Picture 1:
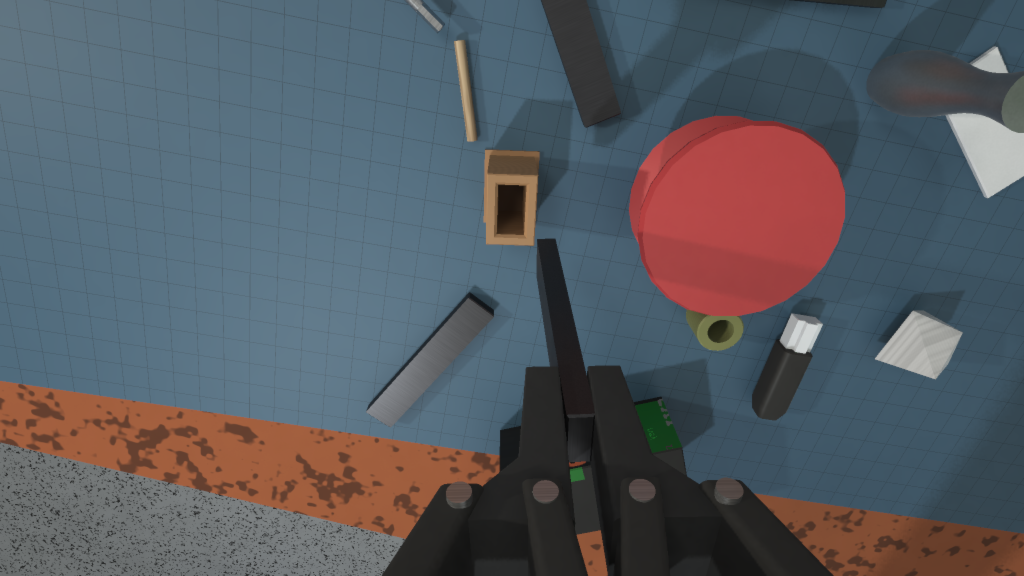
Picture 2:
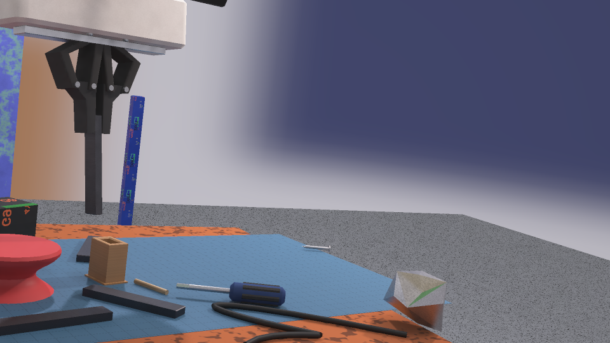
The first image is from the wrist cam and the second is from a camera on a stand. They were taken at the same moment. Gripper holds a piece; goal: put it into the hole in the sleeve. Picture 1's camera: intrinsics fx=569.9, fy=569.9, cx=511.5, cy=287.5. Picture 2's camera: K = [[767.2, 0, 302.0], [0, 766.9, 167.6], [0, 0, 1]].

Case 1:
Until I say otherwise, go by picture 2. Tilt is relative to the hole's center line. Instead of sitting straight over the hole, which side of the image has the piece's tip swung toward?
Right

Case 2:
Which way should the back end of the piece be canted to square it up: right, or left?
It should be canted right.

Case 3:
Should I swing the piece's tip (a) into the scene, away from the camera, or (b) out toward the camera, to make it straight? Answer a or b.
a

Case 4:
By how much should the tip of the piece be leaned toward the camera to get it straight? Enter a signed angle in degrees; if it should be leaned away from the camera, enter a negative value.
-5°

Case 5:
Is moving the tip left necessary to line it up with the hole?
no

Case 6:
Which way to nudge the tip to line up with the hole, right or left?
right

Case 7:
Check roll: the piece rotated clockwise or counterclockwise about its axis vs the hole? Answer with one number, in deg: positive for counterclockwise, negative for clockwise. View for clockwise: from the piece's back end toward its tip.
3
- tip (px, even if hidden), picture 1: (545, 257)
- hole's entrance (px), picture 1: (511, 211)
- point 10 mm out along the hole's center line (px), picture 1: (511, 219)
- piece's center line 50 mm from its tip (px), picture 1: (563, 350)
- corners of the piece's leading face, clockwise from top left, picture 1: (538, 239), (553, 239), (552, 274), (537, 275)
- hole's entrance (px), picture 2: (110, 240)
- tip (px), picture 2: (93, 214)
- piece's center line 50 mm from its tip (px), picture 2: (93, 152)
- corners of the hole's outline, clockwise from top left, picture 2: (98, 238), (109, 237), (121, 242), (110, 243)
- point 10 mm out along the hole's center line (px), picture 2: (111, 228)
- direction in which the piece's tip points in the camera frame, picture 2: [-0.01, 1.00, 0.05]
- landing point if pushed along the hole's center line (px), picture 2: (91, 238)
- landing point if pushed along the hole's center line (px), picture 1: (542, 236)
